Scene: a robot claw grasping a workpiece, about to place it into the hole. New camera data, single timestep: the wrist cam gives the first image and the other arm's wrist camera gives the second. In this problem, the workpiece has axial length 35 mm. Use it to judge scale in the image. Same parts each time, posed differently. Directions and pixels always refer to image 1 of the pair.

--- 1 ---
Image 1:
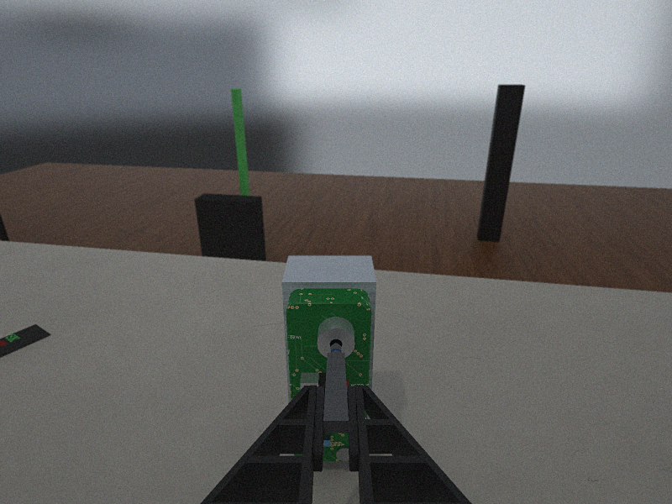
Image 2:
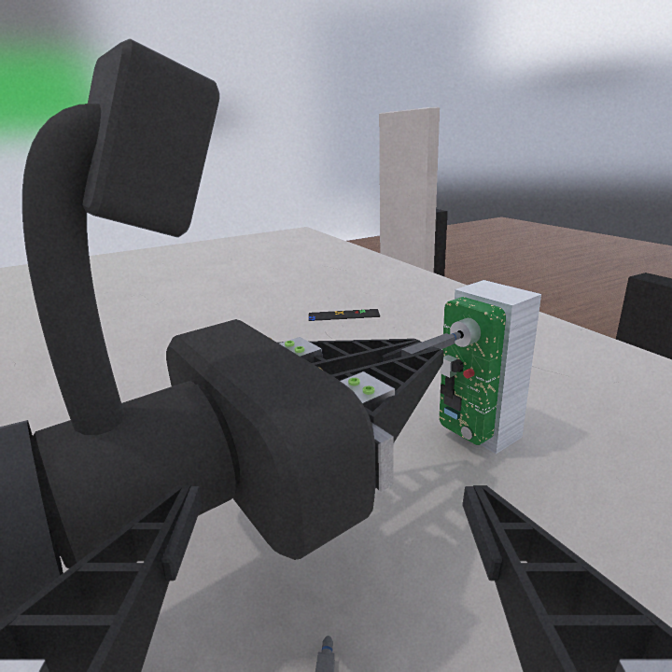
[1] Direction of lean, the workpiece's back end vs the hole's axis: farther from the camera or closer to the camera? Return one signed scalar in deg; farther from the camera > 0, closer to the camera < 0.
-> 0

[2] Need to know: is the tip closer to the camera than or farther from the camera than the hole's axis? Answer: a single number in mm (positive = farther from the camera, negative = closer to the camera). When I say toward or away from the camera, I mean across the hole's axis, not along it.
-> 0.0

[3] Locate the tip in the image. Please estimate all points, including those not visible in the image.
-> [336, 345]

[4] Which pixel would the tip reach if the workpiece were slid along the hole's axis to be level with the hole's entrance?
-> [336, 344]

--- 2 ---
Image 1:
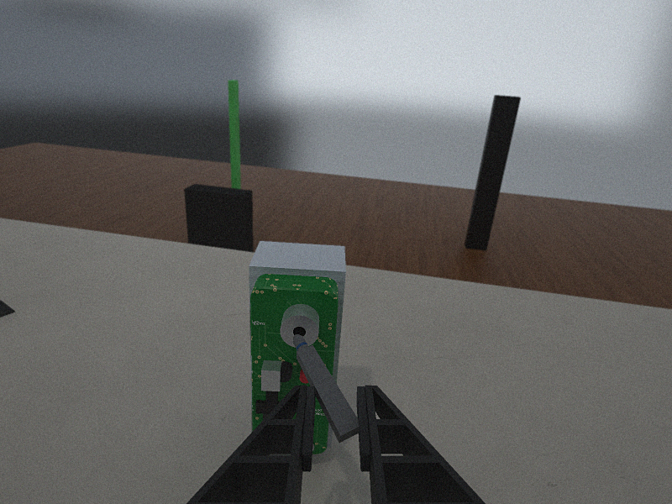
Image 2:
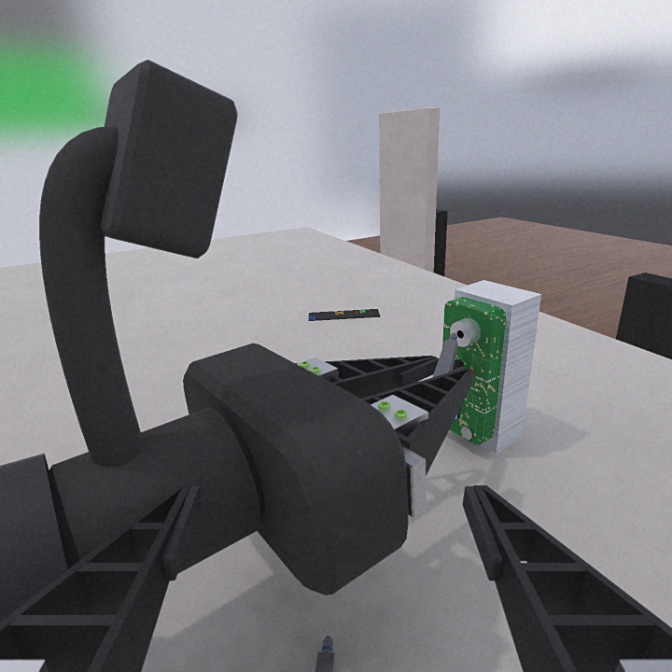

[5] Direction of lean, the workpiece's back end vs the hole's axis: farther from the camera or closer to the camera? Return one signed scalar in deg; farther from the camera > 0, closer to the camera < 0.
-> 17

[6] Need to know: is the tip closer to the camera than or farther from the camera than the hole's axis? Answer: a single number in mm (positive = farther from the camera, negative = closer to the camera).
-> -0.7

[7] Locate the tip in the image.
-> [296, 336]

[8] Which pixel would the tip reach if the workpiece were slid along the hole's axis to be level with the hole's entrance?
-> [297, 329]

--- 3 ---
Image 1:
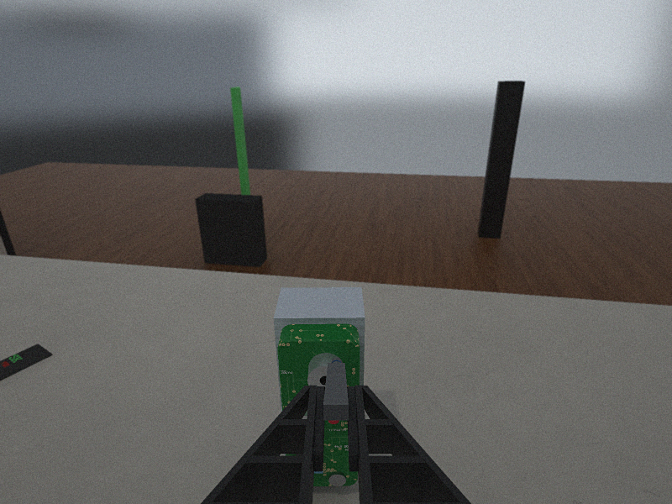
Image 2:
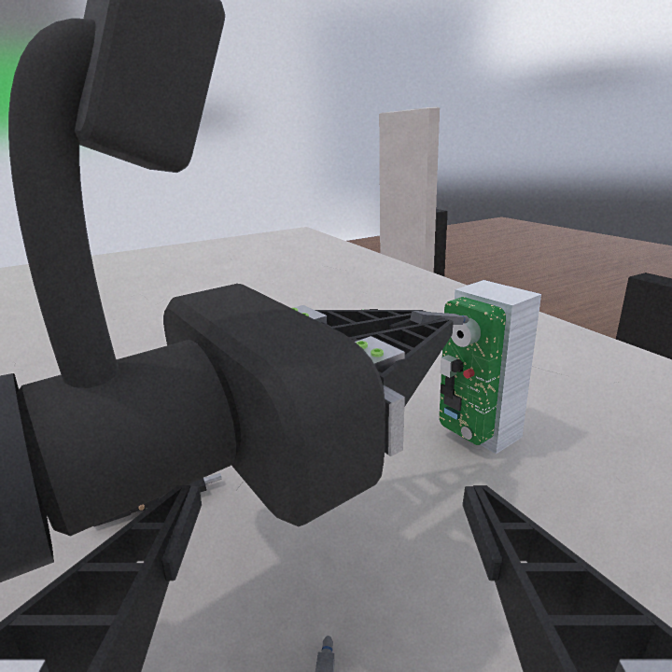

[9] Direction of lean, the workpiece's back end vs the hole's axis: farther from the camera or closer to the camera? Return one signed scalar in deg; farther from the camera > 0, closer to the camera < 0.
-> -17

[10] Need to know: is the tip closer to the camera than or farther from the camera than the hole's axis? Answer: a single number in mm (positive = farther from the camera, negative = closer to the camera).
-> -9.0

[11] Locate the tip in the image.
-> [336, 360]

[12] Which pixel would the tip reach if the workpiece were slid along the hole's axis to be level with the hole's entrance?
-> [336, 359]

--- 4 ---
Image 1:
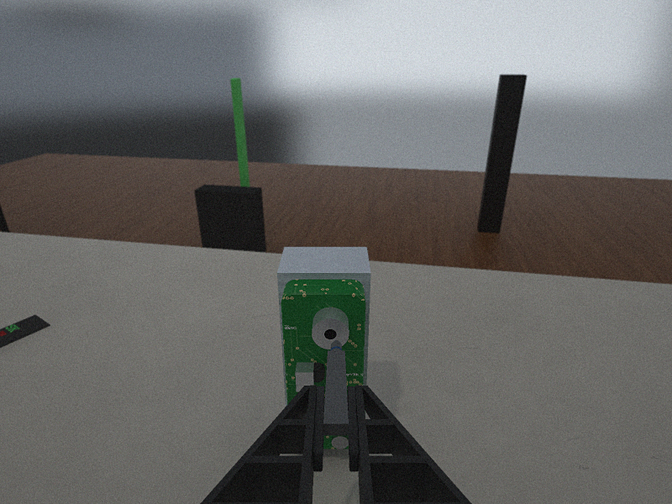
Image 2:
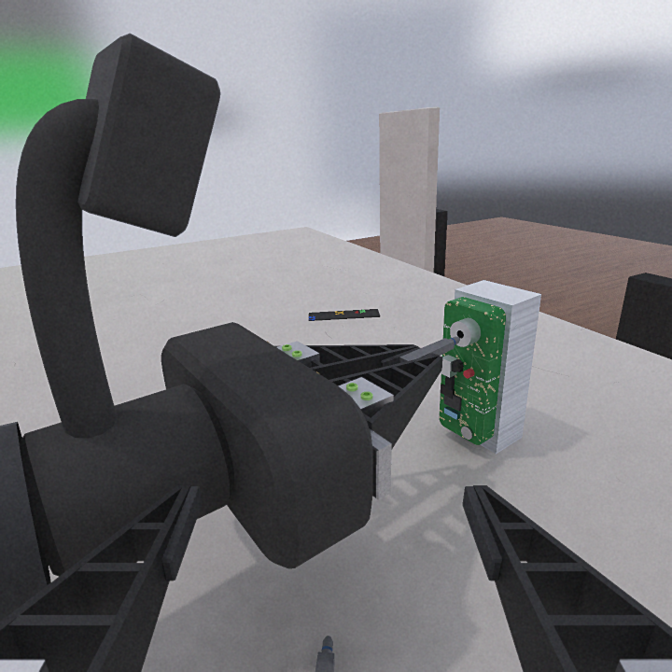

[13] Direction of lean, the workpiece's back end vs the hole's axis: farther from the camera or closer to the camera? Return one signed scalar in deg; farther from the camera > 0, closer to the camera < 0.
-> 2

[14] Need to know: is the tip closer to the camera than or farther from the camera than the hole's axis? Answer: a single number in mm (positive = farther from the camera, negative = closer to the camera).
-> 0.7

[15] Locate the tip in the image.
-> [336, 342]

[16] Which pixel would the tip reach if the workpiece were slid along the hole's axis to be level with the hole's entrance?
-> [336, 336]

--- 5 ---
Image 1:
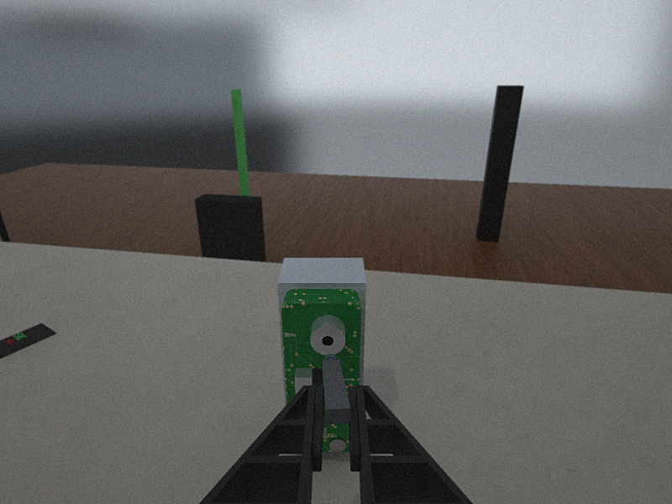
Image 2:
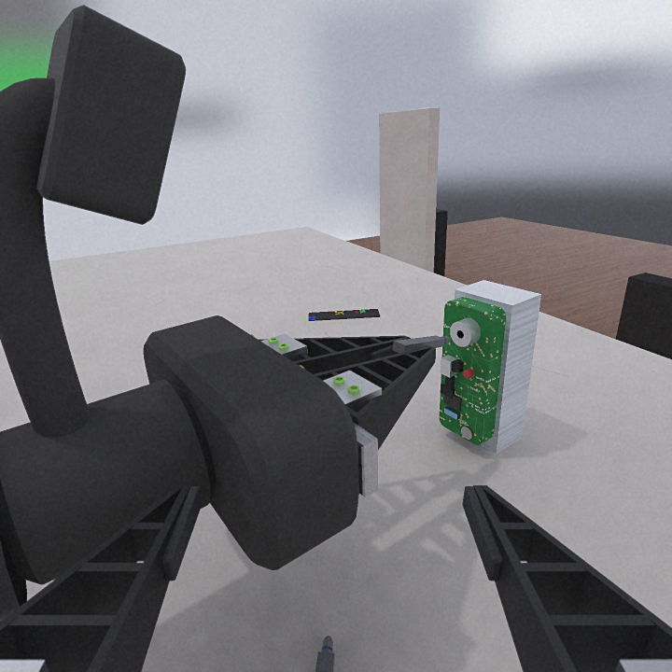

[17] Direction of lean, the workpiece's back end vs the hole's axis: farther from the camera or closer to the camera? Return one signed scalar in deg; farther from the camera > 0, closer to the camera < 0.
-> -12

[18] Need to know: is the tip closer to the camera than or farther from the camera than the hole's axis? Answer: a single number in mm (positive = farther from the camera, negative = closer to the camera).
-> -0.5

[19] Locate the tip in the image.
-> [329, 356]

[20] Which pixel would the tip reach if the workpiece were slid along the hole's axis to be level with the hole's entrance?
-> [330, 339]

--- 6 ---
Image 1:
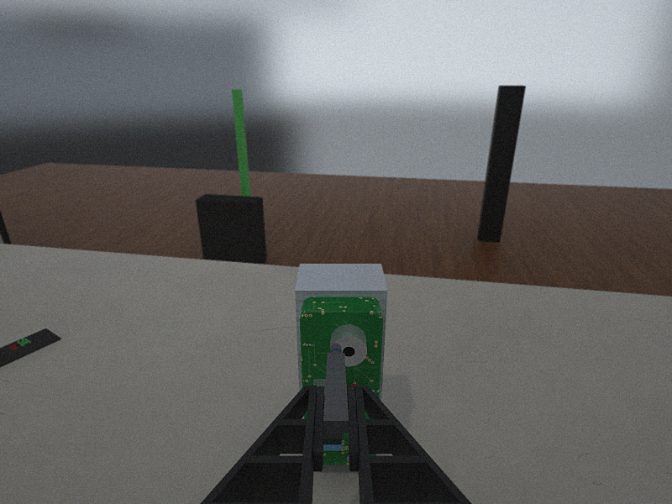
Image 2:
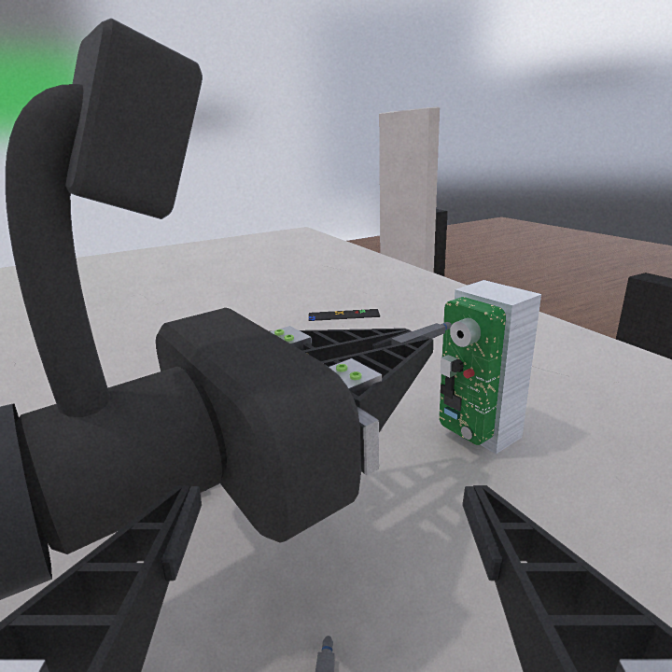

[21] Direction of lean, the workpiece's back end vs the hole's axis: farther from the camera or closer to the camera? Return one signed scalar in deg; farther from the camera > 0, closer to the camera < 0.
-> 0

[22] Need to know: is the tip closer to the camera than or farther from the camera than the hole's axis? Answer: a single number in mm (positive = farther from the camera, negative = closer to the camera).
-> -4.6

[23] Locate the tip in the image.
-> [336, 345]

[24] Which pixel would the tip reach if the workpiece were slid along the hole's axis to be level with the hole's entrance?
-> [336, 340]
